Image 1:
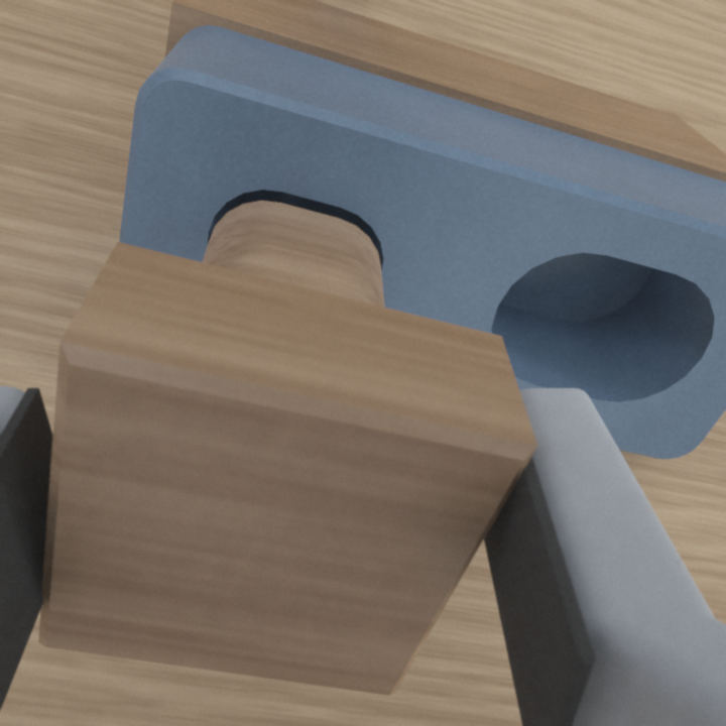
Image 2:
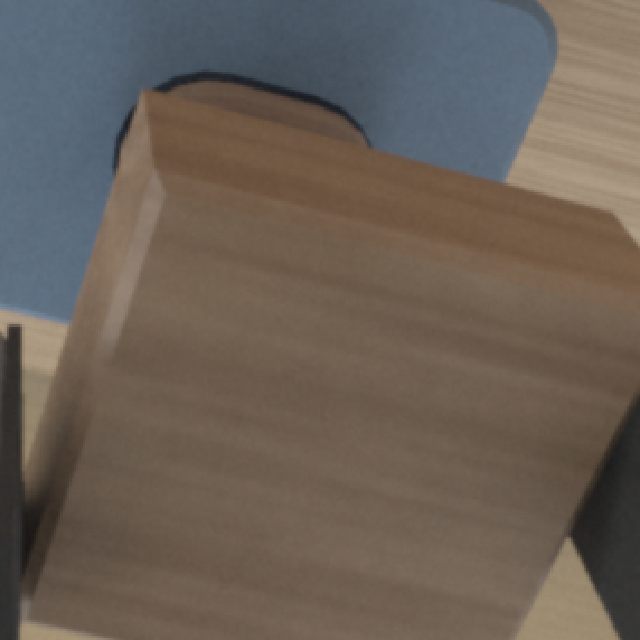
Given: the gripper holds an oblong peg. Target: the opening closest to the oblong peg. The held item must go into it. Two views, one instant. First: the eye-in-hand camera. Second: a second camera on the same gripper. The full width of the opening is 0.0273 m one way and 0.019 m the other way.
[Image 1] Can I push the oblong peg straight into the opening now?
Yes. It's lined up and straight, so push it straight in.

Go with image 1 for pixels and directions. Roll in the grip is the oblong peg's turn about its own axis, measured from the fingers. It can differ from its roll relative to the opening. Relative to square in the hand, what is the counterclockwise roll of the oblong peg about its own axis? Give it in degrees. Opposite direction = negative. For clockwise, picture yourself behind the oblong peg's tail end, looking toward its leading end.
-15
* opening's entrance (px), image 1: x=296, y=255
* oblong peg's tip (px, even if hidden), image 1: x=295, y=260
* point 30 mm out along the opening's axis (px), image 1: x=283, y=369
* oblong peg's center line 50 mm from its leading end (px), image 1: x=268, y=500
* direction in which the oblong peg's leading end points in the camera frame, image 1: [-0.03, -0.57, 0.82]
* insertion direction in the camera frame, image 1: [-0.03, -0.57, 0.82]
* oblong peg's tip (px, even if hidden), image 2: x=246, y=173
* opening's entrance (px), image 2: x=244, y=171
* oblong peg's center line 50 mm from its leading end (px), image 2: x=316, y=424
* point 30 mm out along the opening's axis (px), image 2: x=280, y=300
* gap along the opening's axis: 0.12 cm
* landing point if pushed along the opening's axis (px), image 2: x=245, y=169
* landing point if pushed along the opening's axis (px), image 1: x=296, y=256
